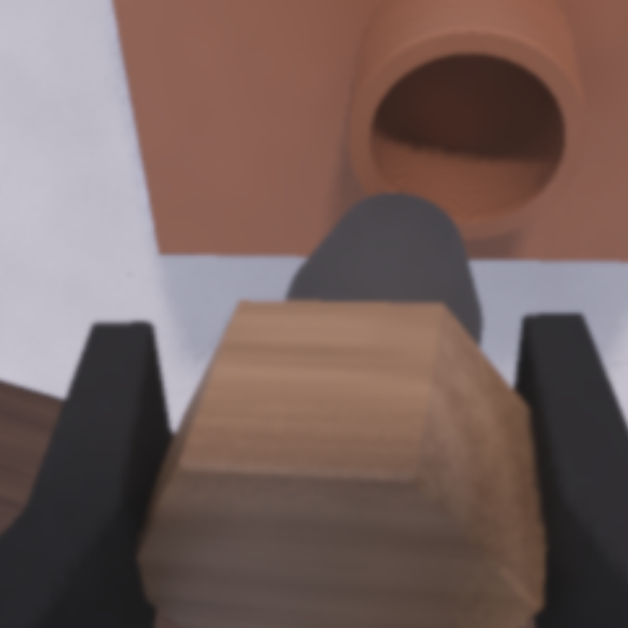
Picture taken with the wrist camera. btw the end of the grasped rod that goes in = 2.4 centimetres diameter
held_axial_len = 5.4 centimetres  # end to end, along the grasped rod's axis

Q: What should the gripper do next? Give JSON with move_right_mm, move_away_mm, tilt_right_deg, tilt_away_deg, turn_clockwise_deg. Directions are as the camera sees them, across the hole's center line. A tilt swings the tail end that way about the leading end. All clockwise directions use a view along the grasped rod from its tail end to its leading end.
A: {"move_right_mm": 8.4, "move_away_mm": -12.1, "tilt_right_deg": 6, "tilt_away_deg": -1, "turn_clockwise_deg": 0}
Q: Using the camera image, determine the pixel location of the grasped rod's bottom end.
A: (399, 245)
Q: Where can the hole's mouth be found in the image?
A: (466, 143)
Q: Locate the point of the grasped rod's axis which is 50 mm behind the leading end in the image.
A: (330, 558)
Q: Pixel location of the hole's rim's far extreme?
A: (463, 223)
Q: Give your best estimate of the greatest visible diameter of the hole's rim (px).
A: 197 px
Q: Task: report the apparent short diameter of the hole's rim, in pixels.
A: 169 px
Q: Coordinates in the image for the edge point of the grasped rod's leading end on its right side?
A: (463, 250)
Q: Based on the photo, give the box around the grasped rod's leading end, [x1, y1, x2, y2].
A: [336, 192, 462, 294]
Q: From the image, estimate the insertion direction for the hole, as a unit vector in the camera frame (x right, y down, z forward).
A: [0.06, -0.67, 0.74]
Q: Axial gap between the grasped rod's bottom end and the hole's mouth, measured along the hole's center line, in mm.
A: 5.3 mm
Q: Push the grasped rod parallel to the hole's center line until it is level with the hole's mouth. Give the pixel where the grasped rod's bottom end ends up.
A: (400, 221)
